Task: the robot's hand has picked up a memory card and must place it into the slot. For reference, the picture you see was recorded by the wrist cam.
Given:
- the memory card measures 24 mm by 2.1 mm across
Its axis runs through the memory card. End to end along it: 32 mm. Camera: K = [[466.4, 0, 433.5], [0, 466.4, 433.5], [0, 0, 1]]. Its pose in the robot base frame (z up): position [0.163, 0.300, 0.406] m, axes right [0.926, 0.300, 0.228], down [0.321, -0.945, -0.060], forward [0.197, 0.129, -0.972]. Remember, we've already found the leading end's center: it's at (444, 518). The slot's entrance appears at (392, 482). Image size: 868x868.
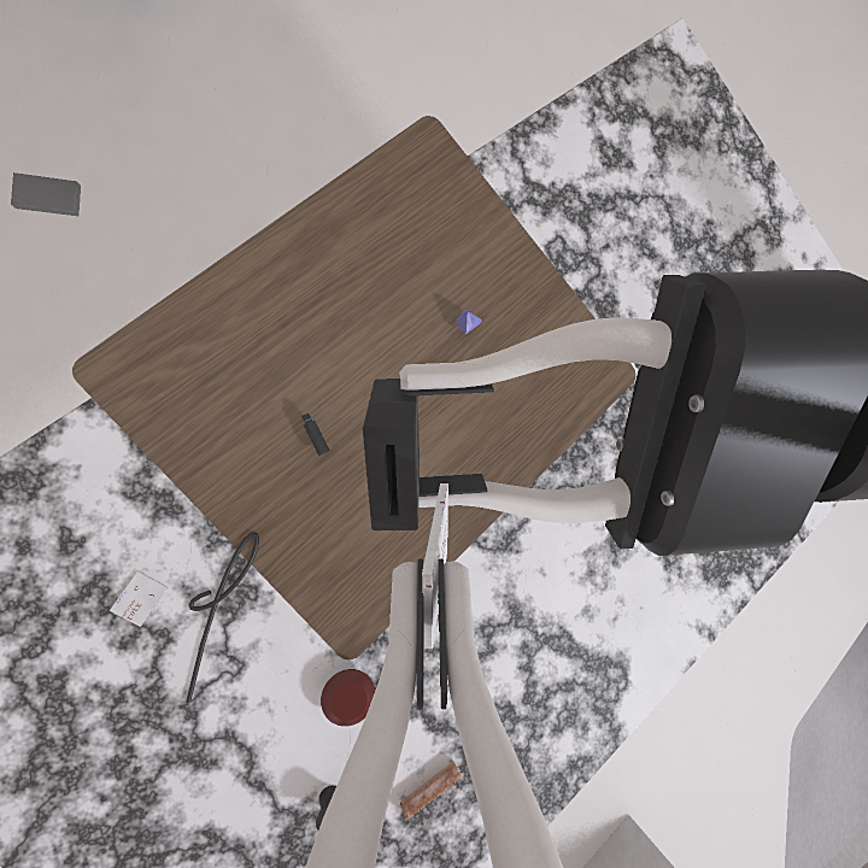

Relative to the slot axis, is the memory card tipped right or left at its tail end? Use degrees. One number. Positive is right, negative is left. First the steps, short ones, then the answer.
Leading end at (444, 518)
30 mm back along its center line: (428, 606)
If it were straight, that would be at (448, 607)
The difference has a component of 19.5 px left
At about 4.53 px/mm, that's 19.5 / 4.53 = 4.3 mm
Its tail end leans asin(4.3 / 30) = 8° that way, so its leading end points right
Answer: -8

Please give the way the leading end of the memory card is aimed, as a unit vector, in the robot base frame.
[0.13, 0.61, -0.78]

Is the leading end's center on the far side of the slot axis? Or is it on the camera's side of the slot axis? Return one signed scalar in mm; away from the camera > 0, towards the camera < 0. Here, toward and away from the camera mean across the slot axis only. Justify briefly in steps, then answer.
Leading end at (444, 518), slot at (392, 482)
Gap along the axis ≈ 6.2 mm
Pushed straight in, it lands at (443, 504)
Its miss has a component of 21.0 px away from the camera
Scale that way ≈ 2.84 px/mm
Offset = 21.0 / 2.84 = 7.4 mm
Answer: 7.4

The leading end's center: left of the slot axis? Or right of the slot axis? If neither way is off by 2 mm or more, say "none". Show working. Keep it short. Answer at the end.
Leading end at (444, 518), slot at (392, 482)
Gap along the axis ≈ 6.2 mm
Pushed straight in, it lands at (443, 504)
Its miss has a component of 51.9 px right
Scale that way ≈ 3.53 px/mm
Offset = 51.9 / 3.53 = 14.7 mm
Answer: Right

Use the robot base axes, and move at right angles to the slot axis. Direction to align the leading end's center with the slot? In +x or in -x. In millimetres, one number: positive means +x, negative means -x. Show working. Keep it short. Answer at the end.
Move right ≈ -14.7 mm, along [0.94, 0.28, 0.20]
Move away from the camera ≈ -7.4 mm, along [0.34, -0.77, -0.54]
x: -14.7 × 0.94 + -7.4 × 0.34 = -16.3 mm
Answer: -16.3

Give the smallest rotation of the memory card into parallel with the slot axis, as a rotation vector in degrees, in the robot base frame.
[-3, 6, 4]

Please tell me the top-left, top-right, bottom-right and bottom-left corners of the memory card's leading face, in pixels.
(440, 482), (448, 483), (447, 551), (440, 550)

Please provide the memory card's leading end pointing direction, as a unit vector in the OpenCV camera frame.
[0.13, -0.49, 0.86]
